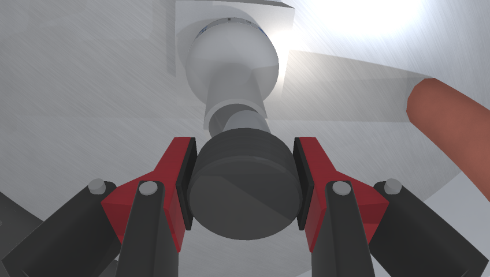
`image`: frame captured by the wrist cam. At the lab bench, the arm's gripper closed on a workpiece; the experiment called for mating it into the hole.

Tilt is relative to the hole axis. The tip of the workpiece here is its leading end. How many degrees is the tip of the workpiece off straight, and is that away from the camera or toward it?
6.3°, away from the camera

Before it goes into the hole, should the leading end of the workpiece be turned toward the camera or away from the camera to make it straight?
toward

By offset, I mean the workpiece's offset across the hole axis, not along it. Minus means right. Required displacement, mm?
4.6 mm

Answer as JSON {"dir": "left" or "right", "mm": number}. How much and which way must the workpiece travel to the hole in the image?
{"dir": "left", "mm": 4.6}

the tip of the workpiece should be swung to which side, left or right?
left

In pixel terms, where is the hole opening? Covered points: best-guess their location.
(236, 127)

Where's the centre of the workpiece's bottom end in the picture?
(246, 129)

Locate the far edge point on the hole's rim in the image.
(238, 149)

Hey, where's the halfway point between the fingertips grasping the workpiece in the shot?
(244, 160)

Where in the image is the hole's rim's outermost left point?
(208, 130)

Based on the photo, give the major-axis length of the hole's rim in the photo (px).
55

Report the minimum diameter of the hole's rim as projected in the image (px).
46

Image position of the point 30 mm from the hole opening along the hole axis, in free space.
(239, 175)

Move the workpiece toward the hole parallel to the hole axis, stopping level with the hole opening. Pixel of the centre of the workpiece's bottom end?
(246, 126)
